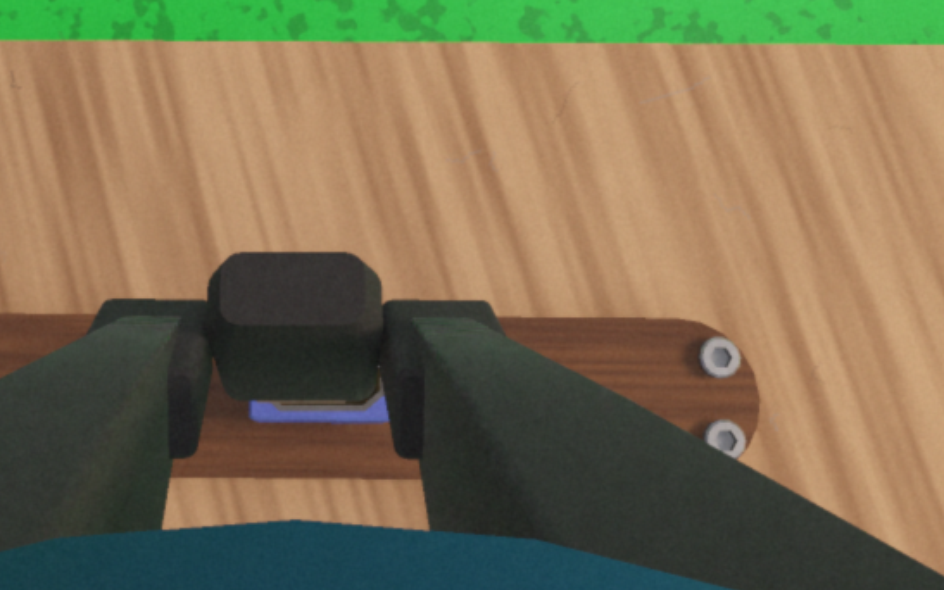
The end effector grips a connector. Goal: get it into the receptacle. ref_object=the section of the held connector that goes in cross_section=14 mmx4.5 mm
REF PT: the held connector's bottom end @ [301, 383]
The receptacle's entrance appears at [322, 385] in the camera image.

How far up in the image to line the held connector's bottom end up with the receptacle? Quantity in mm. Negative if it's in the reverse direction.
0.3
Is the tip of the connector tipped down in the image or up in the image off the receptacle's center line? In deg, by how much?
down, 11°
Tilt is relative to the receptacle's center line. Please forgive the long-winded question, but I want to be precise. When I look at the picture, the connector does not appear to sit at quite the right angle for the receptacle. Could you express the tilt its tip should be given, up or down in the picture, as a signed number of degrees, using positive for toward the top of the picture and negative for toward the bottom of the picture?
+11°
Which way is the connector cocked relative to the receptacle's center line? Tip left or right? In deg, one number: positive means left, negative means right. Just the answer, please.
-1
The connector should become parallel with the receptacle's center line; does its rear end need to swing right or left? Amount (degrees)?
right, 1°
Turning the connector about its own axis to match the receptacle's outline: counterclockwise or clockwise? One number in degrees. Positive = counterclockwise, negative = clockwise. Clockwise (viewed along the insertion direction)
0
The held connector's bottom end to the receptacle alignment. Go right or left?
right
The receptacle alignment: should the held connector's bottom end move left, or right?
right
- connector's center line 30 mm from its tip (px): [293, 303]
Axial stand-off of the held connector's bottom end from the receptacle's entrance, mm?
Hard to tell when looking along the axis: probably 8 to 25 mm. A look from the side would help.
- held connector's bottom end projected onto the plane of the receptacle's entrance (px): [301, 388]
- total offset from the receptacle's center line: 2.5 mm
